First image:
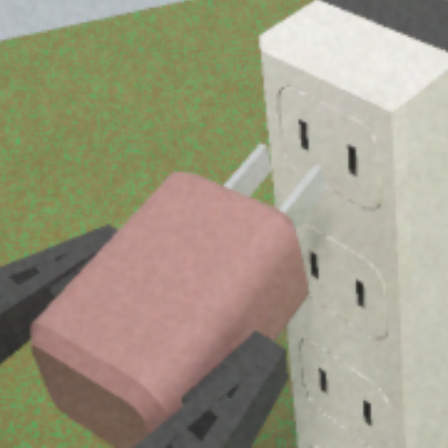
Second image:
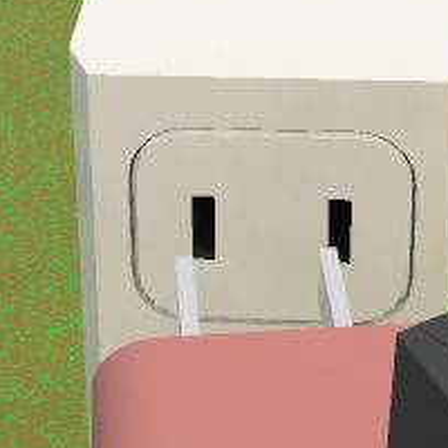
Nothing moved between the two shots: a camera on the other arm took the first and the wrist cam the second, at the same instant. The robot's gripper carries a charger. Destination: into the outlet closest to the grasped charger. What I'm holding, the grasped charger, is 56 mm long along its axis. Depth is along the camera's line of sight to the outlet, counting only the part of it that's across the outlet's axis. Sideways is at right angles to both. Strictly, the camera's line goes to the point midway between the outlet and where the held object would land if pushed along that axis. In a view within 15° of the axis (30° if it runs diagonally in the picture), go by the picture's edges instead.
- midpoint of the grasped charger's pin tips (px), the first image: (293, 165)
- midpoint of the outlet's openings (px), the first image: (327, 147)
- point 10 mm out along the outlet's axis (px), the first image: (293, 174)
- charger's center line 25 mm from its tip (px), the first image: (215, 262)
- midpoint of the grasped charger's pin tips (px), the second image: (255, 276)
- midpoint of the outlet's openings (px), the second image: (271, 229)
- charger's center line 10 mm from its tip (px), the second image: (267, 357)
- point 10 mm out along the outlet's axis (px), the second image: (267, 291)
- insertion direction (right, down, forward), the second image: [0.09, -0.38, 0.92]
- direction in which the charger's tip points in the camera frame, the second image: [-0.05, -0.50, 0.86]
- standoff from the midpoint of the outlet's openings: 8.6 mm
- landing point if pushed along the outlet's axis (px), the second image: (259, 223)
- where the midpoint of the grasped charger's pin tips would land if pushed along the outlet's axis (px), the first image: (323, 143)
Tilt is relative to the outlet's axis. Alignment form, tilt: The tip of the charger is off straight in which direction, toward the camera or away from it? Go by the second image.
The tip is off straight by 7.3° toward the camera.
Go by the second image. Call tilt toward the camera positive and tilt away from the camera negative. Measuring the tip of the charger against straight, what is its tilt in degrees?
+7.3°
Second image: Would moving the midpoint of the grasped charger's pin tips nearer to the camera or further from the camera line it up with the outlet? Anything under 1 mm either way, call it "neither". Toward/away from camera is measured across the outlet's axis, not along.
neither
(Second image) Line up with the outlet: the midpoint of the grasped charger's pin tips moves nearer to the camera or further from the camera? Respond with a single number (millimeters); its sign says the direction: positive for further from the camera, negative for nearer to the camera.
0.6
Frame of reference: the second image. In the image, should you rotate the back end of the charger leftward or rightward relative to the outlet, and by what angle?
Leftward, 8.2°
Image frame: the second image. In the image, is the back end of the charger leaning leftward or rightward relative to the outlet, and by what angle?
Rightward, 8.2°
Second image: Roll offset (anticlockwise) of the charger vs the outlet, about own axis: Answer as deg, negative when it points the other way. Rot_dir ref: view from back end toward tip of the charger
0.2
